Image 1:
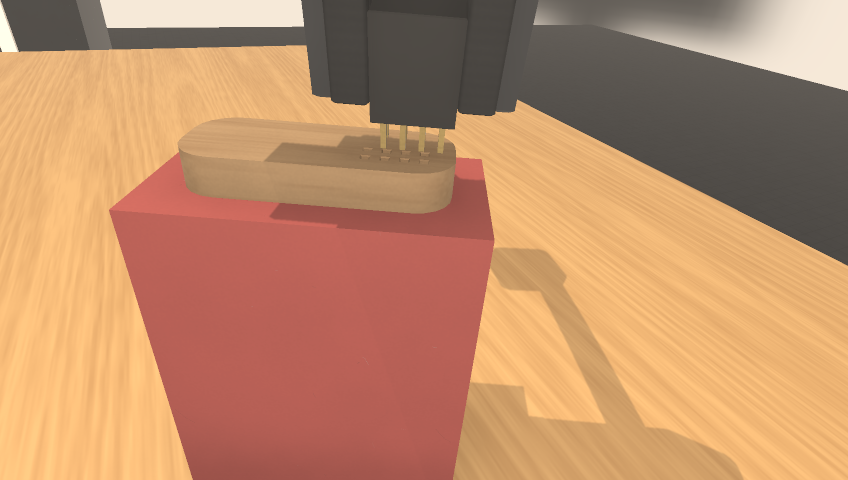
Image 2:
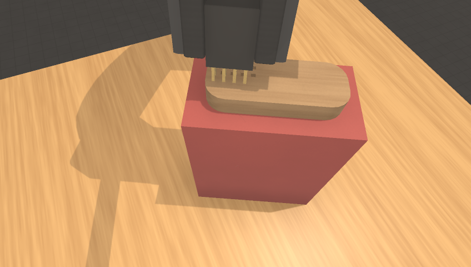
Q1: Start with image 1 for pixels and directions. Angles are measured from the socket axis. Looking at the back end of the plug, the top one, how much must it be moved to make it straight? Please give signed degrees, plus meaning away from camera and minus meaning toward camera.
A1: +14°
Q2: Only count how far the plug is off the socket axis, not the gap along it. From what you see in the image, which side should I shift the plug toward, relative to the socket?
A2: The left
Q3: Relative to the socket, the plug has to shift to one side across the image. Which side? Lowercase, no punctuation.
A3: left
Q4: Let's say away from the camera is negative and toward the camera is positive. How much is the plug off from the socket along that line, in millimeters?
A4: -7 mm
